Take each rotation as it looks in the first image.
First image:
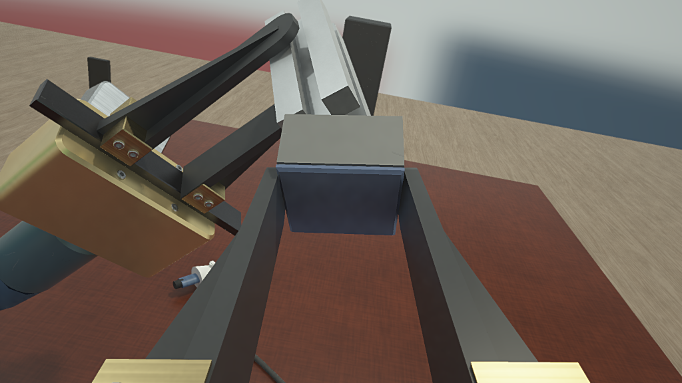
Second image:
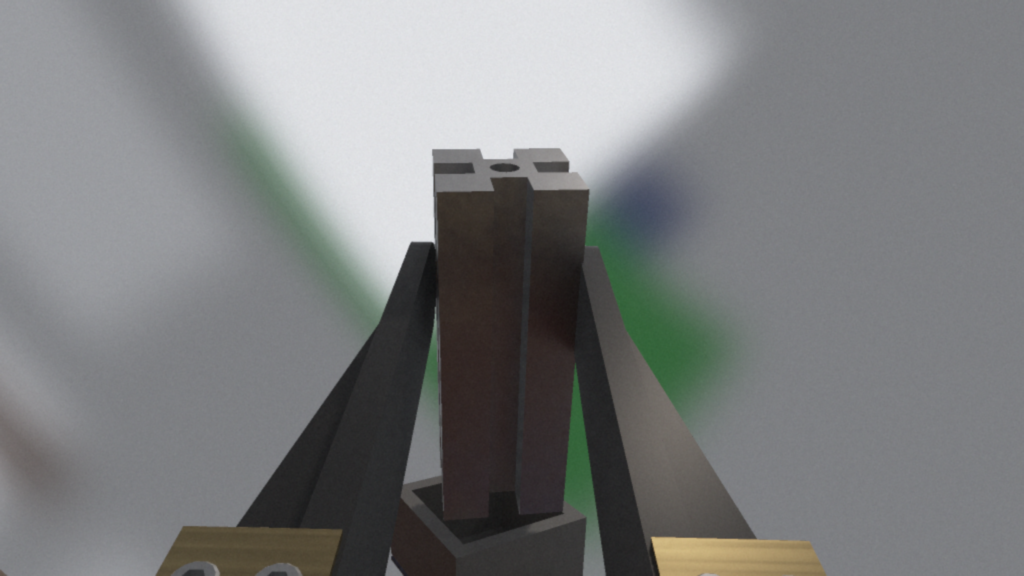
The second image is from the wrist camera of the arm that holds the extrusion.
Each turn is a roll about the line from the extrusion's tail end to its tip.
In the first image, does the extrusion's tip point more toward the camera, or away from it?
toward

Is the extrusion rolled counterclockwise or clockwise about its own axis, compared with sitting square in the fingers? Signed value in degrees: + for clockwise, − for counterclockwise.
8

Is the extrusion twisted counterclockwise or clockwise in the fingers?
clockwise
